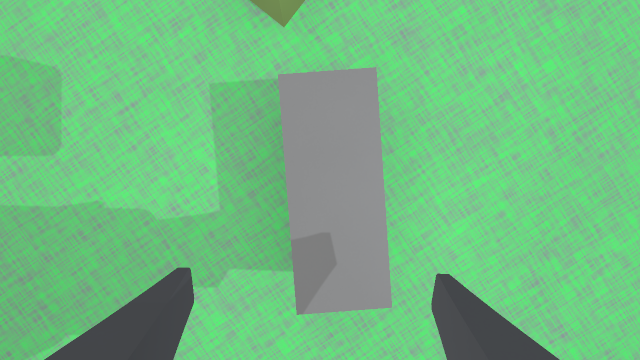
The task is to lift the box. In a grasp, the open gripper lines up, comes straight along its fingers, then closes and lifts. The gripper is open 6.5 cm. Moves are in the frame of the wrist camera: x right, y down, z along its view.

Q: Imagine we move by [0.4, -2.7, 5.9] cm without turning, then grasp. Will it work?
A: Yes

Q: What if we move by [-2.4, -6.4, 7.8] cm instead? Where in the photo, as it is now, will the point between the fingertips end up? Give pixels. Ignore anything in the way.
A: [264, 104]

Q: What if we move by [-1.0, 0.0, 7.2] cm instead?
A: [294, 243]

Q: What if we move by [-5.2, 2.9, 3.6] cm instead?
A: [169, 341]

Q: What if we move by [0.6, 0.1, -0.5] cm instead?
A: [336, 296]

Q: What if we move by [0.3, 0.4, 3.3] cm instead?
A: [322, 273]

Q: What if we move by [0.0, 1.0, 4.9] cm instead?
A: [315, 279]

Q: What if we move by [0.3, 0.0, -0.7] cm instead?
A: [323, 294]

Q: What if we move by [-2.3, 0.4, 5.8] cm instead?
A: [259, 259]
